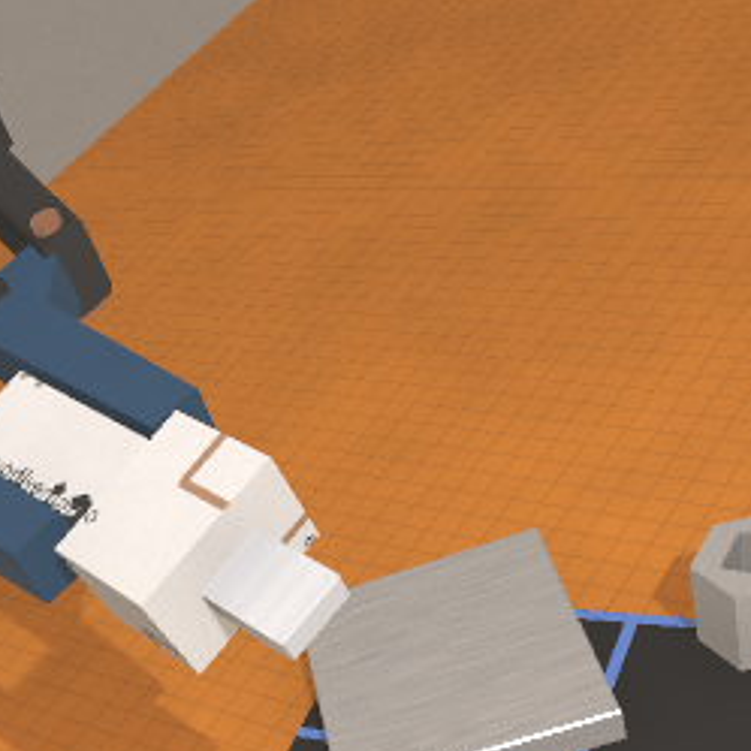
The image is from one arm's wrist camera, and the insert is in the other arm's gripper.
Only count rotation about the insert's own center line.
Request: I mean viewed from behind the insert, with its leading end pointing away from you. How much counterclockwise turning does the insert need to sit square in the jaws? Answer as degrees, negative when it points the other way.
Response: 7.8
